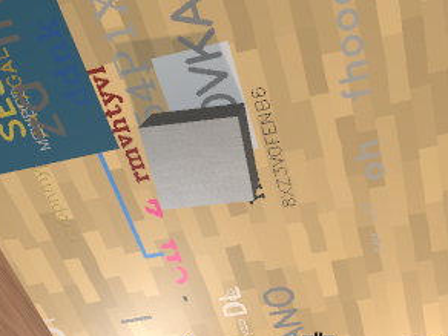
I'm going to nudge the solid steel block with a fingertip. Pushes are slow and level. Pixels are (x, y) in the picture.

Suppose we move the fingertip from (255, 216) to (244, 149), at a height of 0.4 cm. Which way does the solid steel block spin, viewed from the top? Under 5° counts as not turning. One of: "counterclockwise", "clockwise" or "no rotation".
counterclockwise
